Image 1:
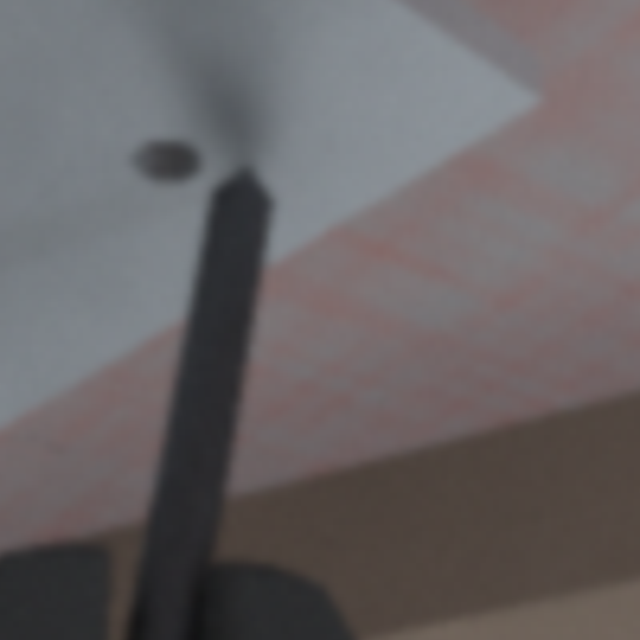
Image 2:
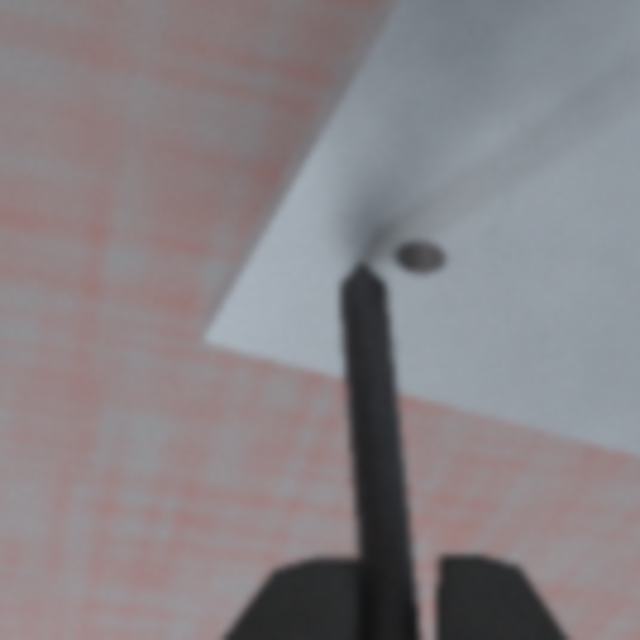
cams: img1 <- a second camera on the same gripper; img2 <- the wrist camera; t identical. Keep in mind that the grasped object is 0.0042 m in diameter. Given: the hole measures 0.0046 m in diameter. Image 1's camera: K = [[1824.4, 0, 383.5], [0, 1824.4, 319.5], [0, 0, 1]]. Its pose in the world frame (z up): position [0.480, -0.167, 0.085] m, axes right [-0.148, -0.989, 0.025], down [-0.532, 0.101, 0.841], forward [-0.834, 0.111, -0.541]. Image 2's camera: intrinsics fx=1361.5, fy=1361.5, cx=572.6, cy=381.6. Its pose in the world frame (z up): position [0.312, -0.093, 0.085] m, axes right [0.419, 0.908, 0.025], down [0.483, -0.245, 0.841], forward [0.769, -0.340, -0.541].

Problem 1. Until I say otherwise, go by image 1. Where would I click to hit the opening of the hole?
(167, 161)
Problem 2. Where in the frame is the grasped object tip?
(247, 170)
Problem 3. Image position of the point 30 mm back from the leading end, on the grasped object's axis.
(170, 592)
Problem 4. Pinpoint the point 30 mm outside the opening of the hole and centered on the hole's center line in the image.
(145, 594)
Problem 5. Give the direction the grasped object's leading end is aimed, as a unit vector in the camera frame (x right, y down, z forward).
[0.10, -0.82, 0.56]
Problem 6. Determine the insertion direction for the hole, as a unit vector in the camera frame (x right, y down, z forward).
[-0.02, -0.84, 0.54]
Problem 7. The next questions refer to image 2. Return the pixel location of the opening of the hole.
(420, 257)
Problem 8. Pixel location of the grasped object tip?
(361, 265)
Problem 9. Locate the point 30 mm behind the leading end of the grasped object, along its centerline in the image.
(388, 584)
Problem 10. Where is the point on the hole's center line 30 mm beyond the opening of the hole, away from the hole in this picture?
(405, 581)
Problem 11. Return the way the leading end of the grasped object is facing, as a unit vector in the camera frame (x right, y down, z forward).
[-0.15, -0.83, 0.54]
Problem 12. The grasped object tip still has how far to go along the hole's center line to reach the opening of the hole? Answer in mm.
0.2 mm
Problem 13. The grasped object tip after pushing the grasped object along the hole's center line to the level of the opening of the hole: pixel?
(361, 263)
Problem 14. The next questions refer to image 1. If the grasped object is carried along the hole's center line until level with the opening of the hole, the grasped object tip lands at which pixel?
(247, 168)
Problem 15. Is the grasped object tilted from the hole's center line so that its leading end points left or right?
Right
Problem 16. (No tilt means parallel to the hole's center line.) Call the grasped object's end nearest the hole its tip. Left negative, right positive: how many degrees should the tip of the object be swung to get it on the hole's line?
-7.2°
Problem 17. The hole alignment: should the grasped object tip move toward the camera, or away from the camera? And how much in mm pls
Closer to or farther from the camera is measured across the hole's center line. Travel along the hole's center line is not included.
Toward, 0.3 mm
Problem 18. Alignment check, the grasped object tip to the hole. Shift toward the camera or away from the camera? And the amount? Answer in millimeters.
Toward, 0.3 mm
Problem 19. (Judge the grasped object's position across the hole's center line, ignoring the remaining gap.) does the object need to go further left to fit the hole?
yes
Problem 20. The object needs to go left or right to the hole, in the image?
Left
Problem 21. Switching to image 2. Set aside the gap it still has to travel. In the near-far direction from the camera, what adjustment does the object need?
Move it nearer the camera.
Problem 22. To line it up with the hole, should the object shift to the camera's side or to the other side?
the camera's side
